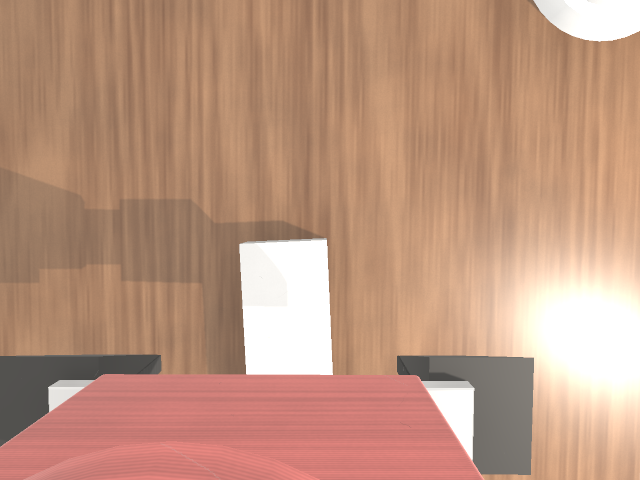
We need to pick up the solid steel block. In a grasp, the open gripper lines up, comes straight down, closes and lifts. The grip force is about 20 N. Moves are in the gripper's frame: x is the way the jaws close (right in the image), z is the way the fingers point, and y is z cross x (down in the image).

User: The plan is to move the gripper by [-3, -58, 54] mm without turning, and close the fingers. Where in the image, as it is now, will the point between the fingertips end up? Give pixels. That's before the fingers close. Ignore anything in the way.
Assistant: [284, 222]

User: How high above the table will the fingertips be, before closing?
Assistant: 16 mm

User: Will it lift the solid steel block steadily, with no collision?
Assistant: No

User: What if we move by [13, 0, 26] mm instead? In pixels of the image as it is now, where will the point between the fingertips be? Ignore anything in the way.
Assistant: [311, 343]

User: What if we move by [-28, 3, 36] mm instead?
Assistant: [231, 343]
